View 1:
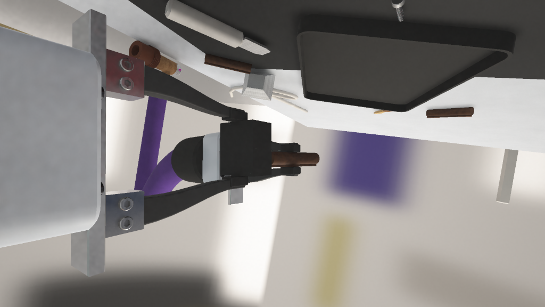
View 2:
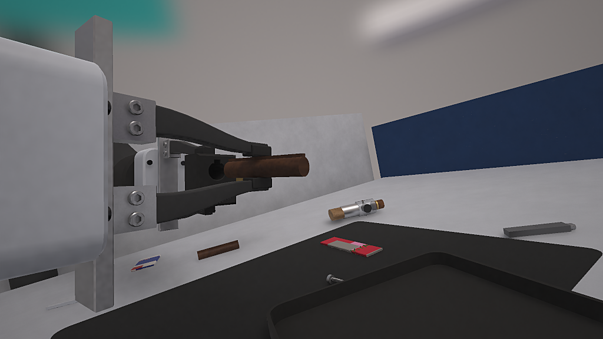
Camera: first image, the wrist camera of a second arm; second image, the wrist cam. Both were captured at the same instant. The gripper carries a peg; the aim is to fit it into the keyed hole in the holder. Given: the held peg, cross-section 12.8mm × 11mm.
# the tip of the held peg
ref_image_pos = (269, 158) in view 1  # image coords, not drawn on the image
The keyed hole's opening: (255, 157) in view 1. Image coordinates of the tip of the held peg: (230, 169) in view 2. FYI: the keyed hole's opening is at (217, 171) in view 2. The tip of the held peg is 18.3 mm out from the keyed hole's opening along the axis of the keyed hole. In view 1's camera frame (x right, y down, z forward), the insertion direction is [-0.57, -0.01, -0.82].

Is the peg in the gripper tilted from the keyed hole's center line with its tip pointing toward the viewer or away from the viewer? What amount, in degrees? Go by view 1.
away, 13°
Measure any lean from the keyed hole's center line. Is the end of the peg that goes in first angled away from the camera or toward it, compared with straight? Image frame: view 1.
away
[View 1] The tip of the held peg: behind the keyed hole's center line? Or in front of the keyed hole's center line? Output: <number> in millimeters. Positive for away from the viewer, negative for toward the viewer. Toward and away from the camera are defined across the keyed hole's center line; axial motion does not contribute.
-0.1
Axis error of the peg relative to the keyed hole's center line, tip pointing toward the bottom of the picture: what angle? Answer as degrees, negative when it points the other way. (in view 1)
0
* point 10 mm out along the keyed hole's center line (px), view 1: (263, 157)
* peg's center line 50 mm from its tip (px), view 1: (309, 158)
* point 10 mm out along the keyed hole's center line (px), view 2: (224, 170)
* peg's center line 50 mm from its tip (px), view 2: (291, 167)
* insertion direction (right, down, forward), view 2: [-0.69, 0.02, 0.73]
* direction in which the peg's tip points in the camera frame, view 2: [-0.83, 0.03, 0.56]
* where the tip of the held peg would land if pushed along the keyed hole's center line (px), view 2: (217, 170)
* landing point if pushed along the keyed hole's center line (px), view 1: (255, 158)
